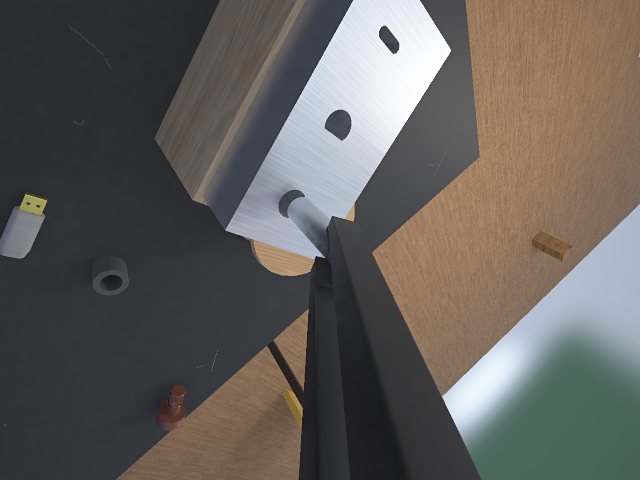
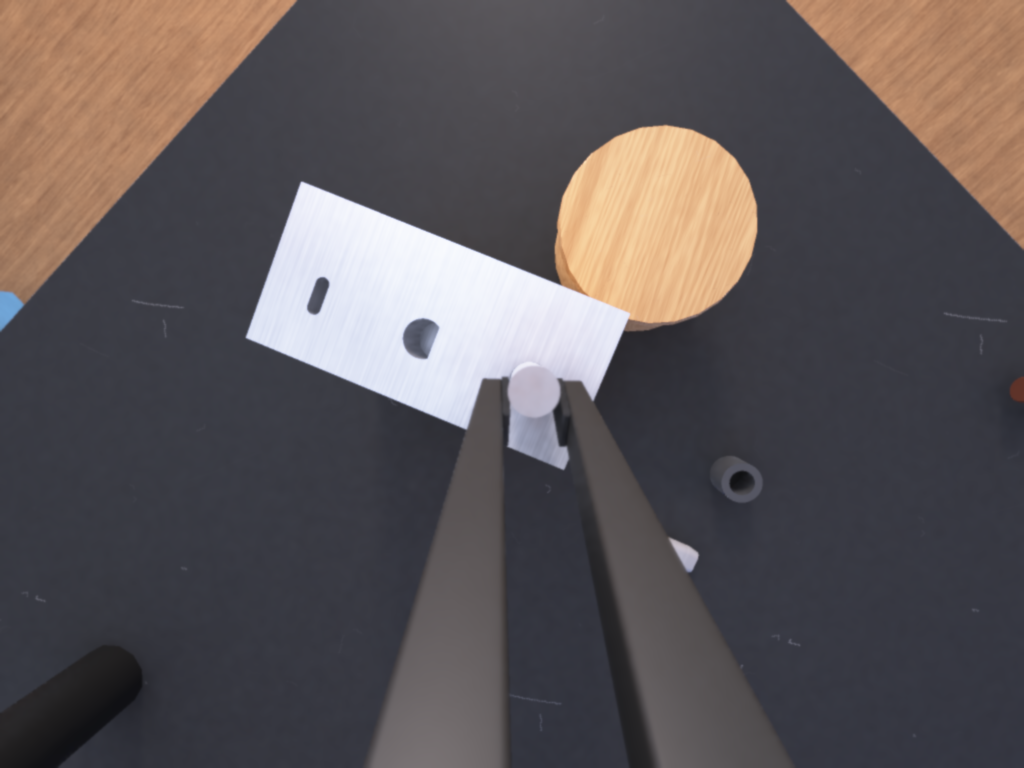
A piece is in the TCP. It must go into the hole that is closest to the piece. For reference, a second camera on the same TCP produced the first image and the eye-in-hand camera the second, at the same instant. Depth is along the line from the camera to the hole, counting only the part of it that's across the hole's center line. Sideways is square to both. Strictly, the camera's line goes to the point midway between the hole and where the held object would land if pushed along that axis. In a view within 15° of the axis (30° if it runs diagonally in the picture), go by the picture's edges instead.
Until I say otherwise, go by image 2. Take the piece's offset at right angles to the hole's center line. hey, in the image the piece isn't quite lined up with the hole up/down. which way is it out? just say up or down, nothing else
up
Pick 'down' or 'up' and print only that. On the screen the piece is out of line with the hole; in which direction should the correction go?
down
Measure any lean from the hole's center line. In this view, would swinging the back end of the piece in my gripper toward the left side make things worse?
No
